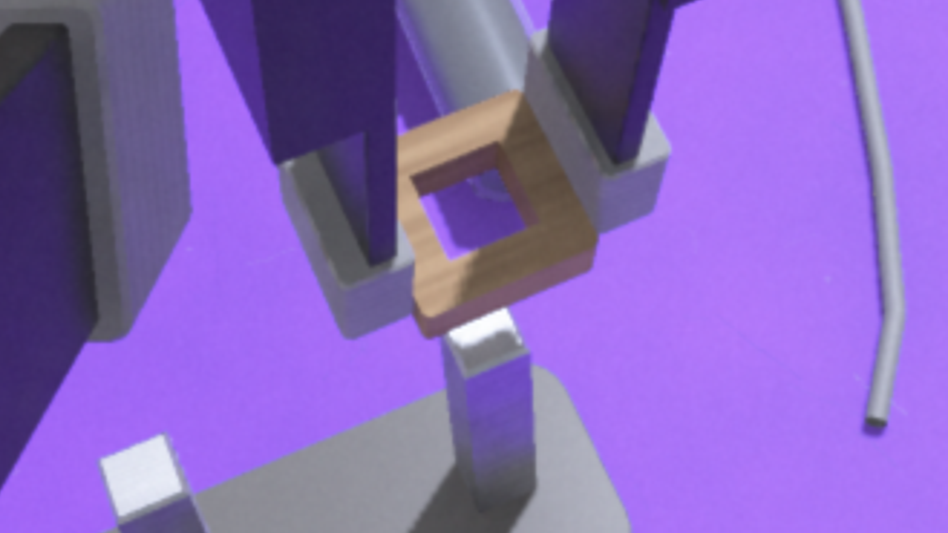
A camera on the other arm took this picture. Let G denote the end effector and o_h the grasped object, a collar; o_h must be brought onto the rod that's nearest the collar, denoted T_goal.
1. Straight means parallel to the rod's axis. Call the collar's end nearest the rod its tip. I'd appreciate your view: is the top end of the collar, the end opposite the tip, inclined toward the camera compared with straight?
Yes

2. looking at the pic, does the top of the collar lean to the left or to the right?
right
